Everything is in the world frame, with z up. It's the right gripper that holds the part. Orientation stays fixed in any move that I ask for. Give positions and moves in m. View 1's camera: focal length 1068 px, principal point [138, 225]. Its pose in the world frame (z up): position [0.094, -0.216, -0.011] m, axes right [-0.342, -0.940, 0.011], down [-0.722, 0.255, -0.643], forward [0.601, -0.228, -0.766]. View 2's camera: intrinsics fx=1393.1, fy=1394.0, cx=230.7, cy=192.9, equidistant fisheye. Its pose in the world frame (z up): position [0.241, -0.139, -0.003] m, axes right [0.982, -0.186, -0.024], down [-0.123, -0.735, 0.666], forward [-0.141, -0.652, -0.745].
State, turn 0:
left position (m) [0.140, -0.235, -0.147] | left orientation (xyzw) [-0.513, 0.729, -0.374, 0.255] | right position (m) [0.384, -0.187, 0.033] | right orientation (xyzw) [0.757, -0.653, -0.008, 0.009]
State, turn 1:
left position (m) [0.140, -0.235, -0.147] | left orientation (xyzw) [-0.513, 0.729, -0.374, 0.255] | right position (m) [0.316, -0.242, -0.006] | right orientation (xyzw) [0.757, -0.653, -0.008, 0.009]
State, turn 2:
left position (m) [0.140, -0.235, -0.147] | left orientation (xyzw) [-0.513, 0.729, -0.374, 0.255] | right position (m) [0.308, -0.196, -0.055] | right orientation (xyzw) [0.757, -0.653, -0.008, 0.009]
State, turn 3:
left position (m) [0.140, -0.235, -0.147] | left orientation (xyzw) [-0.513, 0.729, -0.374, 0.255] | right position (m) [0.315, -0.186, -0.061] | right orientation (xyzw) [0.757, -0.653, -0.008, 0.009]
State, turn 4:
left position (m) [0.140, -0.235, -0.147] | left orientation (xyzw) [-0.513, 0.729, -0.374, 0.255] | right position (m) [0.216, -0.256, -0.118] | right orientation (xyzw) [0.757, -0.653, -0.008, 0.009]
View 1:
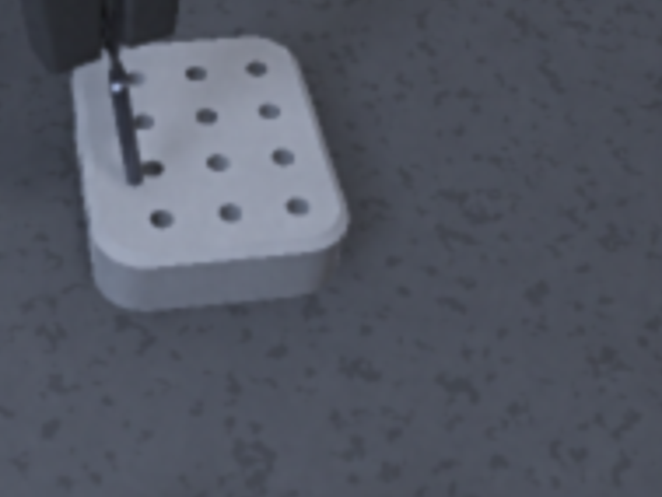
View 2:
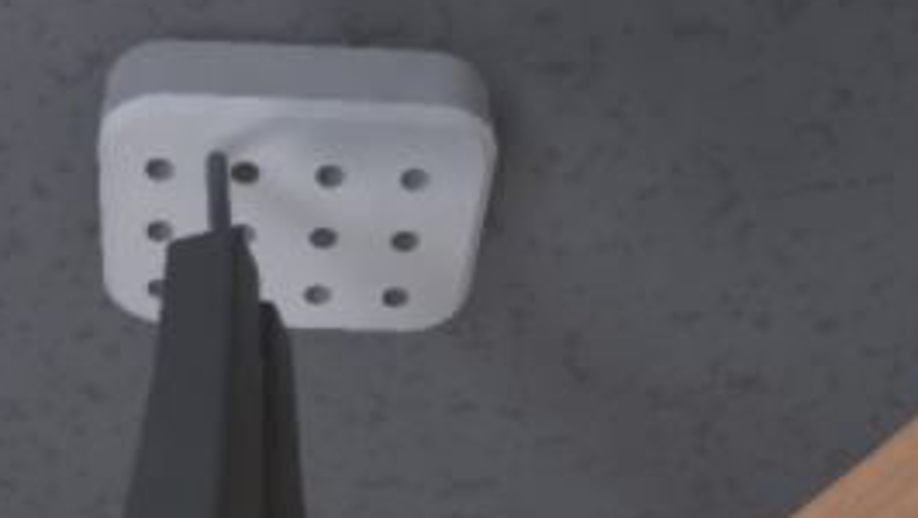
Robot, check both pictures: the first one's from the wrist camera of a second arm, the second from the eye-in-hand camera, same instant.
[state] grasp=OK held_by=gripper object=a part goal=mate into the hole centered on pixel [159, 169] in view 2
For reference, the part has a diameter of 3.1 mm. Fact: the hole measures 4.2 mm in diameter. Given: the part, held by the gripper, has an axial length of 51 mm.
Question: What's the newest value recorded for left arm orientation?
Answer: [-0.513, 0.729, -0.374, 0.255]
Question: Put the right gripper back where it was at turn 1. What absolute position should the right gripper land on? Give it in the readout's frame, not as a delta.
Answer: [0.316, -0.242, -0.006]
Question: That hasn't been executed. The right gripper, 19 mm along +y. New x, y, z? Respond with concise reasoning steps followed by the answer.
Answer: Now at [0.216, -0.256, -0.118]
Move by [0.000, 0.019, 0.000]
x: 0.216 + 0.000 = 0.216
y: -0.256 + 0.019 = -0.237
z: -0.118 + 0.000 = -0.118
Final answer: [0.216, -0.237, -0.118]
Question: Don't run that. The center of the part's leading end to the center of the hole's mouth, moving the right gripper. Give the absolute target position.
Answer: [0.208, -0.258, -0.120]
